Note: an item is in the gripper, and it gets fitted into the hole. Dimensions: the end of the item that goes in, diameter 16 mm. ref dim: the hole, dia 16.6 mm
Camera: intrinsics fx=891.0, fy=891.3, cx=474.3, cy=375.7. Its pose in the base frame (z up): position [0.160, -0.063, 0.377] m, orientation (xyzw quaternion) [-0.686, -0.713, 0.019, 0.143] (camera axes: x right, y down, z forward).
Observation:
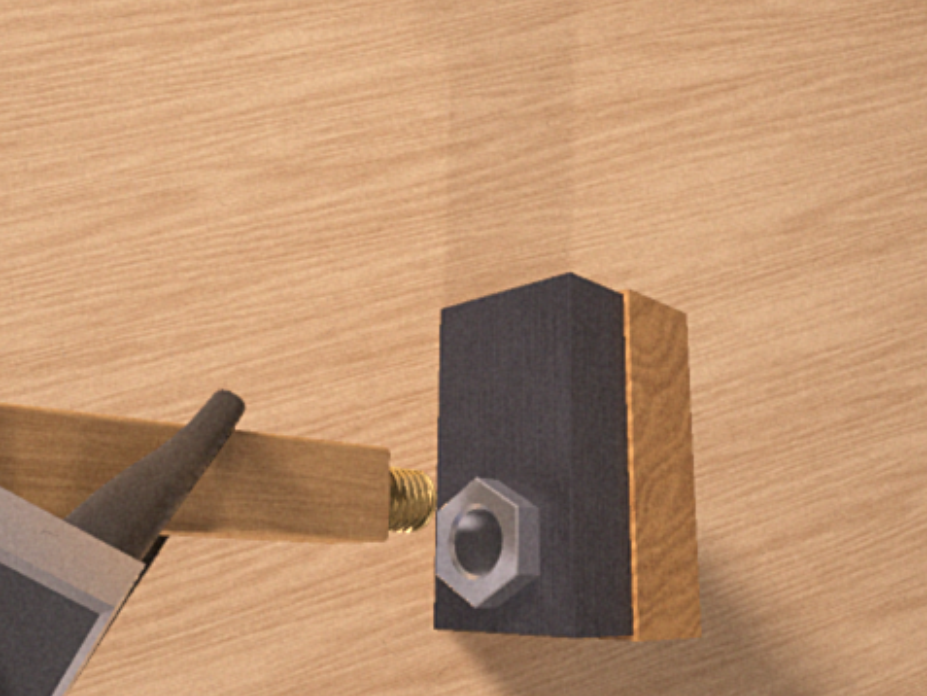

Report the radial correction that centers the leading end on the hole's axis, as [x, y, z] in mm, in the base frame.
[9.7, 5.6, 7.5]
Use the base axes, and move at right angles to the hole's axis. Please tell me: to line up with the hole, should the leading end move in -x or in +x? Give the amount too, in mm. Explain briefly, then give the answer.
Move down in the image ≈ 8.8 mm, along [1.00, -0.05, -0.08]
Move away from the camera ≈ -10.3 mm, along [-0.09, -0.59, -0.80]
x: 8.8 × 1.0 + -10.3 × -0.09 = 9.7 mm
=> +x, 9.7 mm
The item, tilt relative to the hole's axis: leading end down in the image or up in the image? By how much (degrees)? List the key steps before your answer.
Leading end at (415, 501)
50 mm back along its center line: (247, 487)
If it were straight, that would be at (242, 483)
The difference has a component of 3.5 px down in the image
At about 4.81 px/mm, that's 3.5 / 4.81 = 0.7 mm
Its back end leans asin(0.7 / 50) = 1° that way, so its leading end points up in the image
=> Up, 1°
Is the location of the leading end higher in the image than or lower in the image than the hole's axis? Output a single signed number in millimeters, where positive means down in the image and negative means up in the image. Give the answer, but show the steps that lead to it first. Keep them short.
Leading end at (415, 501), hole at (474, 541)
Gap along the axis ≈ 11.9 mm
Pushed straight in, it lands at (448, 504)
Its miss has a component of 34.8 px up in the image
Scale that way ≈ 3.97 px/mm
Offset = 34.8 / 3.97 = 8.8 mm
=> -8.8
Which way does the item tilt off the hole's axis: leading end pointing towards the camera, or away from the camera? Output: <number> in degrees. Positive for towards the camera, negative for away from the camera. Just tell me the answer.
-2
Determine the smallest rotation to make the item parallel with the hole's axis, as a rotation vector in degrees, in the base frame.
[2, -1, -1]
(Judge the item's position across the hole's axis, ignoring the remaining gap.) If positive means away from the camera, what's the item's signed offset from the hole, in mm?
+10.3 mm
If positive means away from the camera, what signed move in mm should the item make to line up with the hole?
-10.3 mm
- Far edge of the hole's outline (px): (451, 539)
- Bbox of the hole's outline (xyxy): [451, 508, 499, 575]
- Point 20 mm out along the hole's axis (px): (416, 537)
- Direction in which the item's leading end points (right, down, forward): [0.65, 0.16, 0.74]
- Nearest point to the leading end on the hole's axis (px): (441, 539)
